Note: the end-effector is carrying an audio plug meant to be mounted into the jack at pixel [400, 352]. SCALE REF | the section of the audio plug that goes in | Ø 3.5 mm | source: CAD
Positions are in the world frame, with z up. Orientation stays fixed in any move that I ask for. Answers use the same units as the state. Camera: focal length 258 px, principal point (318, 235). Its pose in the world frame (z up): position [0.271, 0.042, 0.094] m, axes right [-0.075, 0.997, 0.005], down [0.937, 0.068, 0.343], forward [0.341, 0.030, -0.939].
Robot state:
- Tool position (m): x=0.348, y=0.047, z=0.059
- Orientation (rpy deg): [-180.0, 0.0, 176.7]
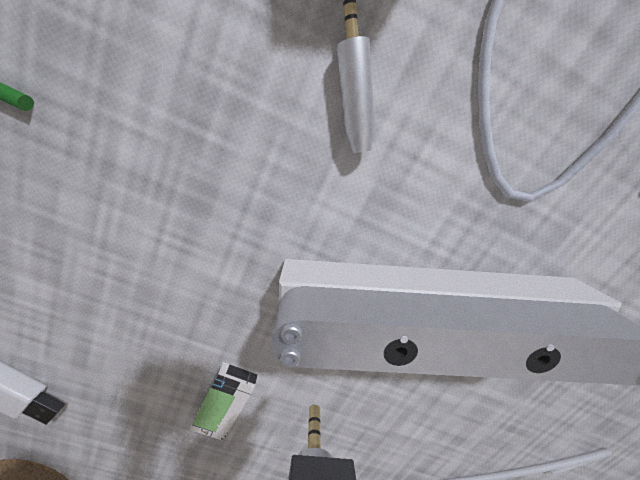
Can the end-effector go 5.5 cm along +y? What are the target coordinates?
x=0.348, y=0.102, z=0.059
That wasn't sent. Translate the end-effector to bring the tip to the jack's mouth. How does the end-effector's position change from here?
x=-0.023, y=0.023, z=0.000
